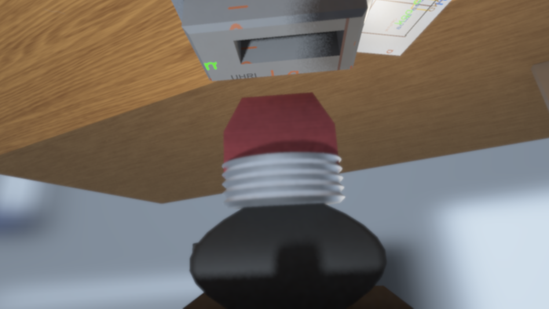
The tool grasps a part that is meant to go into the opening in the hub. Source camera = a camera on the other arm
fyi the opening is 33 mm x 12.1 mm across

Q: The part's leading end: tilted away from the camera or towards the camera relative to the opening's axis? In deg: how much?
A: 7 degrees towards
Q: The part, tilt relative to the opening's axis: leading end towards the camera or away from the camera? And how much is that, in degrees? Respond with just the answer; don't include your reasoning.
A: 7 degrees towards
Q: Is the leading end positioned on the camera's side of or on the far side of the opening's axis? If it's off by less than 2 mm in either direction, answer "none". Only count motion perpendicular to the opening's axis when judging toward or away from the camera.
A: camera's side
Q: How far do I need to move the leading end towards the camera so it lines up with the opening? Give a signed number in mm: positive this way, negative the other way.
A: -4.0
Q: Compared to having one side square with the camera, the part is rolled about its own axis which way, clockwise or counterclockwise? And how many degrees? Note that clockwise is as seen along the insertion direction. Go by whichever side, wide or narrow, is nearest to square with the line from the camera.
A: 2 degrees counterclockwise
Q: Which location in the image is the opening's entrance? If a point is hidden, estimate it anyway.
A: [289, 48]
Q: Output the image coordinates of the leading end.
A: [277, 98]
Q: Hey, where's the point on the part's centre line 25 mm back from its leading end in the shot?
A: [282, 188]
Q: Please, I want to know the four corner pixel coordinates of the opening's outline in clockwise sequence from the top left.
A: [233, 40], [344, 29], [339, 55], [240, 64]
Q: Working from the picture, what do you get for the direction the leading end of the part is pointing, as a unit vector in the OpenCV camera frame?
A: [-0.05, -0.97, 0.25]
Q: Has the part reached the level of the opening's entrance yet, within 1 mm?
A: no
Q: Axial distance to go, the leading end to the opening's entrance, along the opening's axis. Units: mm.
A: 19.9 mm
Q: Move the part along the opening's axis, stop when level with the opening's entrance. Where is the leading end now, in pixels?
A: [274, 40]
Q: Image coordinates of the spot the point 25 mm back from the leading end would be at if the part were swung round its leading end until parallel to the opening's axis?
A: [282, 186]
